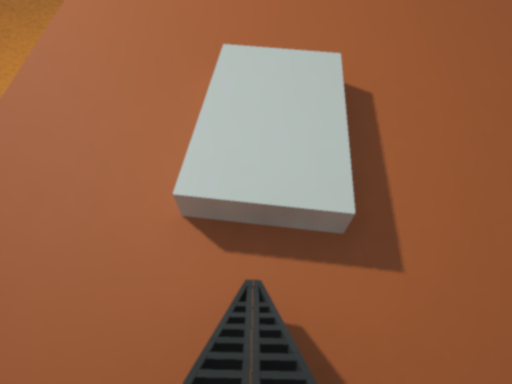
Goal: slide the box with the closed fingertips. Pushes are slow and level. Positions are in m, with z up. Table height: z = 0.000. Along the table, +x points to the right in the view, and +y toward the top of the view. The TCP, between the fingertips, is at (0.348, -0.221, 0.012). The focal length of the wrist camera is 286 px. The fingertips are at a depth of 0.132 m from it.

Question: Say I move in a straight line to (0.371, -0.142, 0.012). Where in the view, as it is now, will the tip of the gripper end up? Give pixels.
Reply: (290, 159)

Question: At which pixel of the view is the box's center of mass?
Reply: (272, 122)

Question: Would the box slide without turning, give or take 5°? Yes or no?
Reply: No
